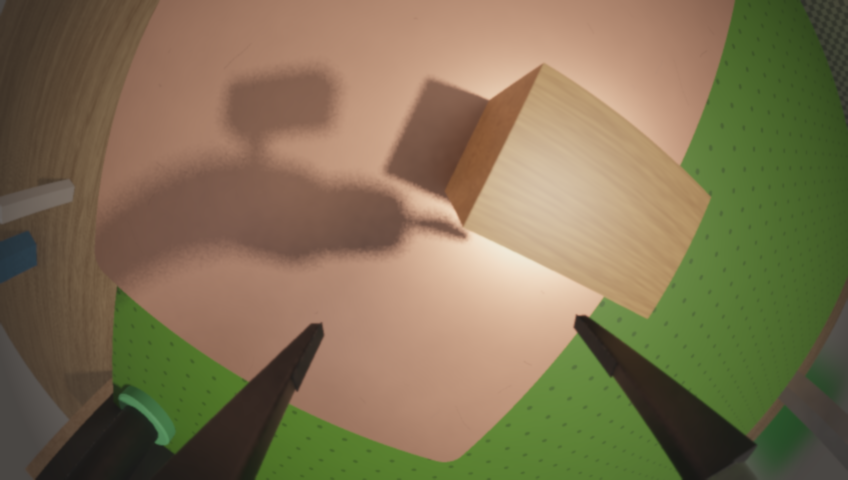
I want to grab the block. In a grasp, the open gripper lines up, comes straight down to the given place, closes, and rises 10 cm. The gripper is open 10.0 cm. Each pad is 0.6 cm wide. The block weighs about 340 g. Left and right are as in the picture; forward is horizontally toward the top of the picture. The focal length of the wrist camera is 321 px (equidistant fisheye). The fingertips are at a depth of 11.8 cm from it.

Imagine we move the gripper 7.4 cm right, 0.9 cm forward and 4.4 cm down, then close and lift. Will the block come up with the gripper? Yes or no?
No

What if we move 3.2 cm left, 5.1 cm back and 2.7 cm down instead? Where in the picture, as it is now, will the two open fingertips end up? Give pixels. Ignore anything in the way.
(296, 376) and (478, 380)

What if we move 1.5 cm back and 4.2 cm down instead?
(349, 311) and (537, 306)
